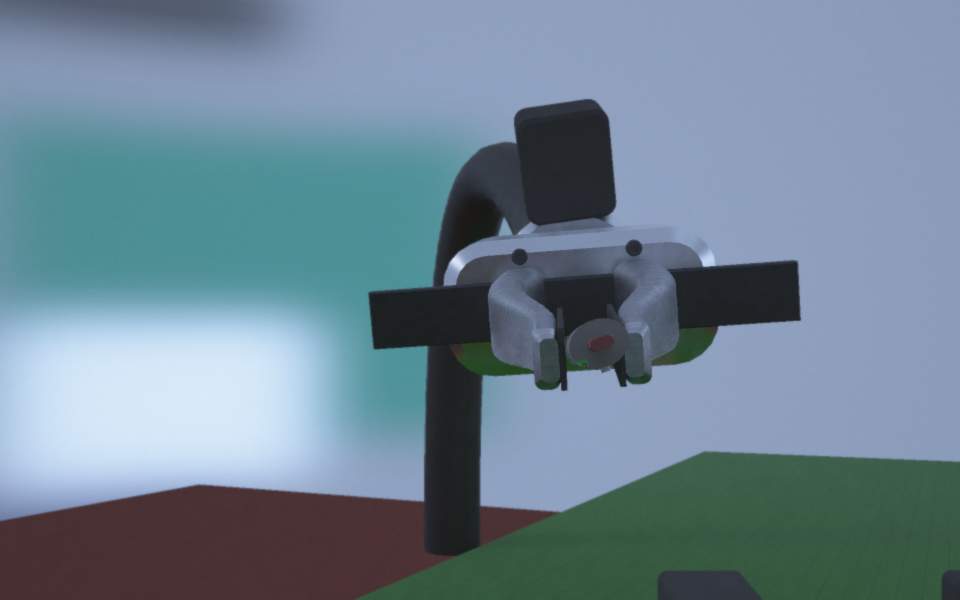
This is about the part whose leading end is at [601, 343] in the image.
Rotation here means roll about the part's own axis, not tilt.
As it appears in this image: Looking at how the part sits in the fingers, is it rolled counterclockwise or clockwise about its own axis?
Counterclockwise
